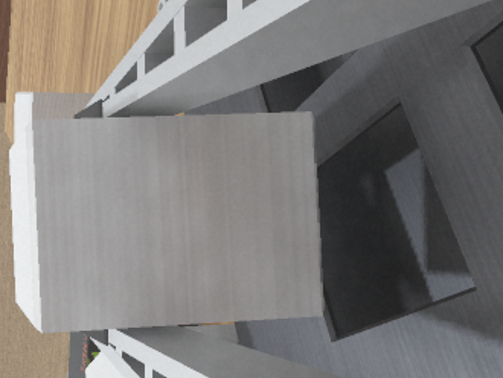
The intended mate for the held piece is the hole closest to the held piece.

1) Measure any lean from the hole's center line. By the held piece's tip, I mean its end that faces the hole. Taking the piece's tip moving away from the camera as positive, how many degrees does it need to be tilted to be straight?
6°
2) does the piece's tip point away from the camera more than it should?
no
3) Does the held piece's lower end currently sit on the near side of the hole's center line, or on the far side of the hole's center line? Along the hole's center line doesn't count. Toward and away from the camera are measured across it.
far side
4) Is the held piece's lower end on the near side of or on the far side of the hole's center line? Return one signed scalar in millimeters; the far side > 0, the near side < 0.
5.7
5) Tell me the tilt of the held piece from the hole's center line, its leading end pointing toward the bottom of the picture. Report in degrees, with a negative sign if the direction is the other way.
-1
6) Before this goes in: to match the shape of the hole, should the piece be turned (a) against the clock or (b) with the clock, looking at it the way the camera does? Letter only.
a
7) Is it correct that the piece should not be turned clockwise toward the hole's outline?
Yes
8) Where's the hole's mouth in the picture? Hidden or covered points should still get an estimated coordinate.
(362, 228)
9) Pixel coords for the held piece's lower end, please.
(271, 214)
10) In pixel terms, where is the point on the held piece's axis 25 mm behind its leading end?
(166, 219)
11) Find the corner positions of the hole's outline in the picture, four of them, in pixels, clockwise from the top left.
(287, 188), (396, 101), (470, 286), (332, 337)
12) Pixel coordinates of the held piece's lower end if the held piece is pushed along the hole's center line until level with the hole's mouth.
(343, 213)
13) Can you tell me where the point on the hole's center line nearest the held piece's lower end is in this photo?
(287, 230)
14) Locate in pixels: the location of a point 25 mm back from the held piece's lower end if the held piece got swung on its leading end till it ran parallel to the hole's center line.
(170, 217)
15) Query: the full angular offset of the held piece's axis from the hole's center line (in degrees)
6
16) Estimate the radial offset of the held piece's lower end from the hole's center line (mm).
6.7
